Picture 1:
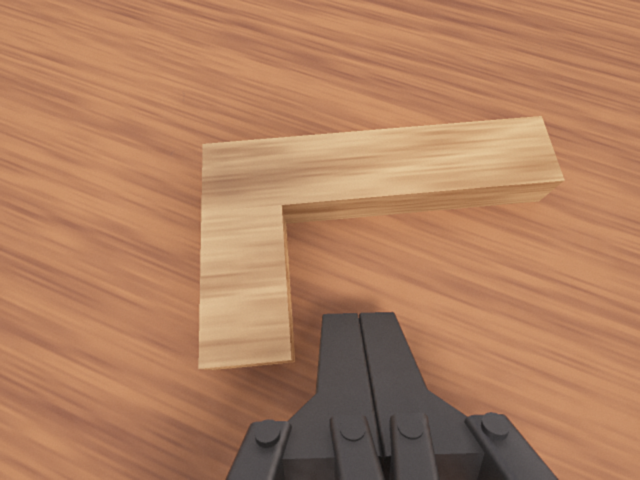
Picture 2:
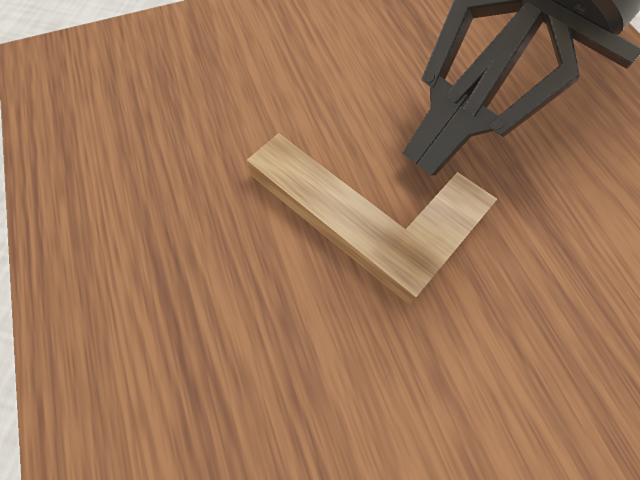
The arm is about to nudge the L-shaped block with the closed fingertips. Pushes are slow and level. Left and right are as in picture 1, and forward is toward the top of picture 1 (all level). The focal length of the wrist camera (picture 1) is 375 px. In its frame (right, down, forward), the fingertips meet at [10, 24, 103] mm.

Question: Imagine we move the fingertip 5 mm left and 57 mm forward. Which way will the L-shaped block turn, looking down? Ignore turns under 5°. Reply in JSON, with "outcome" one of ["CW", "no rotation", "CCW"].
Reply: {"outcome": "no rotation"}

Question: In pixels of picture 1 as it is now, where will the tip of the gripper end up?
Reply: [338, 151]
